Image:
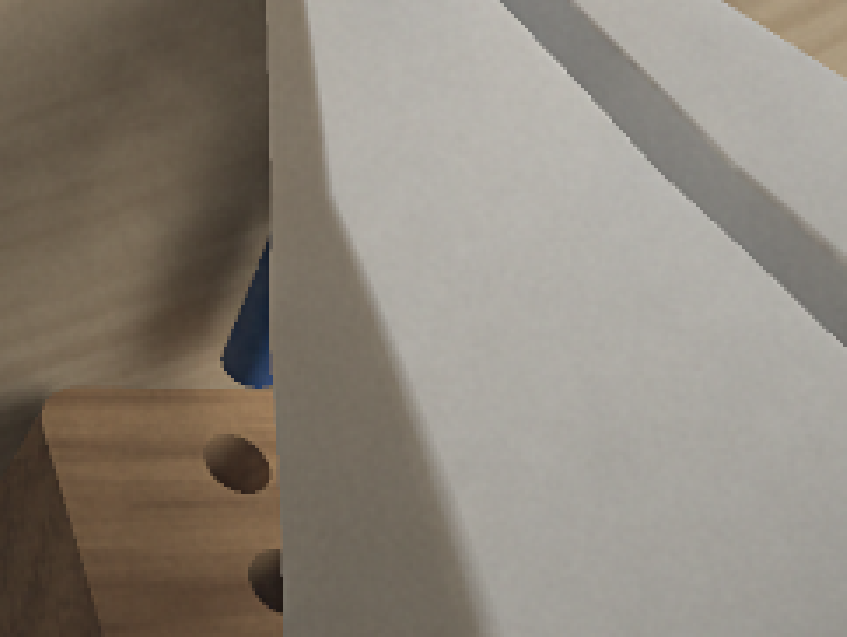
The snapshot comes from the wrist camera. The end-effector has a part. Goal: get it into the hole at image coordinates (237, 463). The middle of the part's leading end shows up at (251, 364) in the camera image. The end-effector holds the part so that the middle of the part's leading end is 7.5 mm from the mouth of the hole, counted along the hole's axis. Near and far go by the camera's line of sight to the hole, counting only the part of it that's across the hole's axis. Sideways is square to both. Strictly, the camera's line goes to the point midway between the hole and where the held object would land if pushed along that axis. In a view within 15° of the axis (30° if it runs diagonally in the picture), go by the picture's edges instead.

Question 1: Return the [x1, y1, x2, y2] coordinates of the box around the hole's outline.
[203, 433, 271, 493]
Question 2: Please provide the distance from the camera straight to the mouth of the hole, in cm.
12.8 cm
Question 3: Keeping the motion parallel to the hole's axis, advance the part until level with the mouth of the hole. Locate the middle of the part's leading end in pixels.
(215, 419)
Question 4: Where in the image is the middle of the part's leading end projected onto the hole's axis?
(275, 407)
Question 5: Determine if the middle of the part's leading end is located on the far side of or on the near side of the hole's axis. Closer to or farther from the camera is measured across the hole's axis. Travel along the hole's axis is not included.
Far side
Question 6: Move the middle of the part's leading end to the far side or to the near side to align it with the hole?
Near side
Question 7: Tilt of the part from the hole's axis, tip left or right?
Right
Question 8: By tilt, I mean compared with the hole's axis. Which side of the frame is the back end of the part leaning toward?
Left
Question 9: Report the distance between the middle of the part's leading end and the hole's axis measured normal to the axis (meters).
0.0051 m
